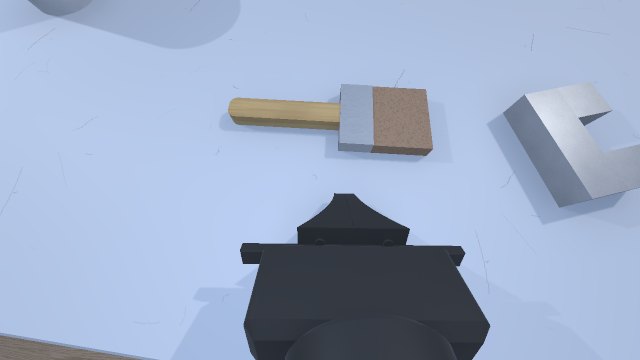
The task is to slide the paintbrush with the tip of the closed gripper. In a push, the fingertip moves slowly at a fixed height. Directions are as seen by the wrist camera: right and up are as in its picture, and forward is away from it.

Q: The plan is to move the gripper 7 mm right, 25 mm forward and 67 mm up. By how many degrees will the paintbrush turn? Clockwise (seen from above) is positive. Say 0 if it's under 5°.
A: 0
